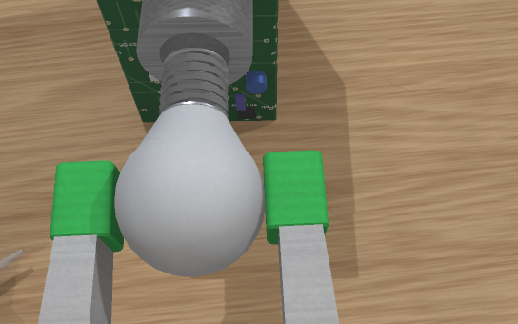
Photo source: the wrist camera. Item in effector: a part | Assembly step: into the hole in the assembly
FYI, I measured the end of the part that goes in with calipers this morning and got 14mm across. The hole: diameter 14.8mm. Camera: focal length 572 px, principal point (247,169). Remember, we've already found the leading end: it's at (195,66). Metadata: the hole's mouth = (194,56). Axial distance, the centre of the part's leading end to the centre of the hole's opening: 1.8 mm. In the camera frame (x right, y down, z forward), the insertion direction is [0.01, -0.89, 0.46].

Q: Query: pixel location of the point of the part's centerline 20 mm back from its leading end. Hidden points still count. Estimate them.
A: (192,150)

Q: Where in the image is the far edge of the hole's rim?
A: (193,77)

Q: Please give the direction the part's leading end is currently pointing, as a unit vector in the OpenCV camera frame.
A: [-0.02, -0.89, 0.46]

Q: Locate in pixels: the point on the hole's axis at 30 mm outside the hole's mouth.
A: (186,186)

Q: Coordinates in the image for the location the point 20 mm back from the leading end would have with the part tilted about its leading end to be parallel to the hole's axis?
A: (190,150)

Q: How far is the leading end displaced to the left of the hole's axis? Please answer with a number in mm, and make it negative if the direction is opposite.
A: -0.2

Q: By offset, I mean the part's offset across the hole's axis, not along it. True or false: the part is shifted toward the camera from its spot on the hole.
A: False

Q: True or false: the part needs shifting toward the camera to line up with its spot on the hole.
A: True

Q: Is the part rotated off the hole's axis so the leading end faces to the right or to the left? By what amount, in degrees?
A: 1 deg left
